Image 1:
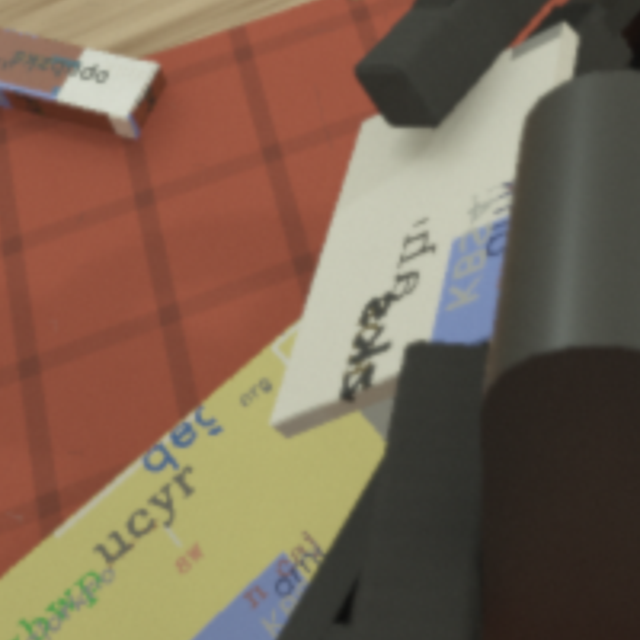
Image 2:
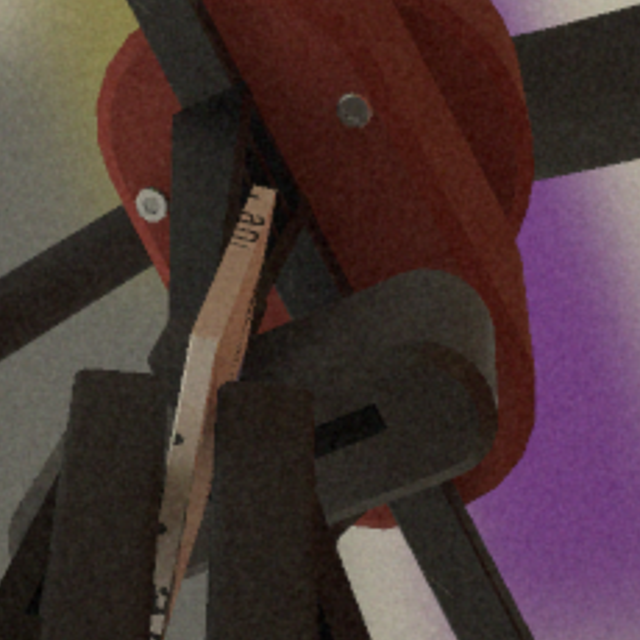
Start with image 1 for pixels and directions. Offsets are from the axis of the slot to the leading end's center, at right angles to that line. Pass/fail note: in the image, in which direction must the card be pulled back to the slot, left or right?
Right
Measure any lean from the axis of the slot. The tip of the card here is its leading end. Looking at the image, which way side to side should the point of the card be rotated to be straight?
Right
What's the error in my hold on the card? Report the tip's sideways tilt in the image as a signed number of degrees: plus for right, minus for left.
-2°
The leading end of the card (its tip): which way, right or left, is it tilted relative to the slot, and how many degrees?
Left, 2°
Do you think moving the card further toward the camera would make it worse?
No
